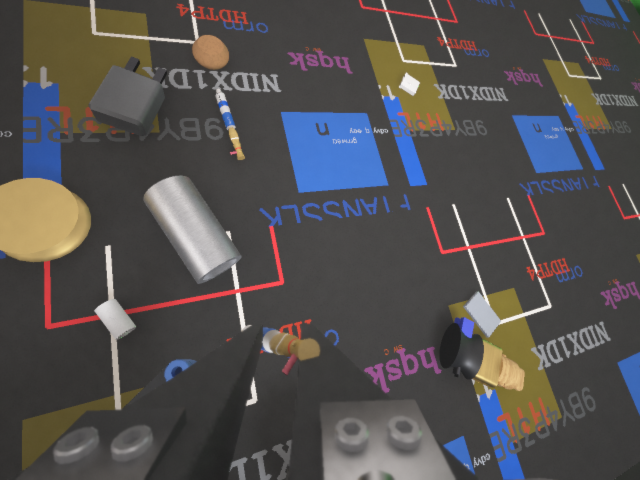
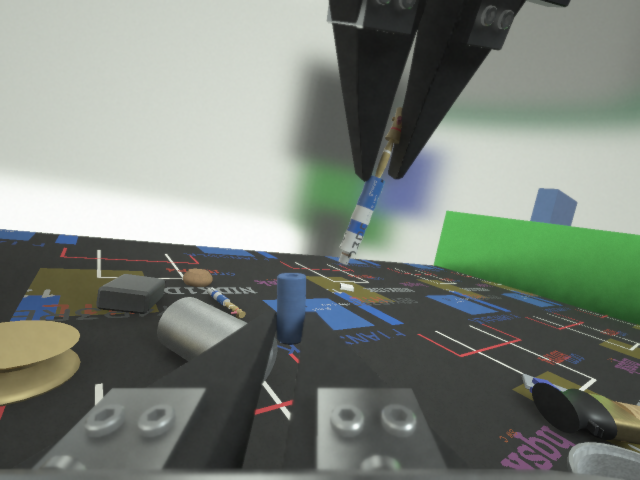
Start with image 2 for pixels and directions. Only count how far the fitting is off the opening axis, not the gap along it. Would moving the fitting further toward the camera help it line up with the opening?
Yes

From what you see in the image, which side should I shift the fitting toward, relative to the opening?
The left

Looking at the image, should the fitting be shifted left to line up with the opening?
Yes

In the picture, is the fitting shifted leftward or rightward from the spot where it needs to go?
It's shifted rightward.

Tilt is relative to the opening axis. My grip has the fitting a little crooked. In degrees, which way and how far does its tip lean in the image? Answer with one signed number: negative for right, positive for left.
20°
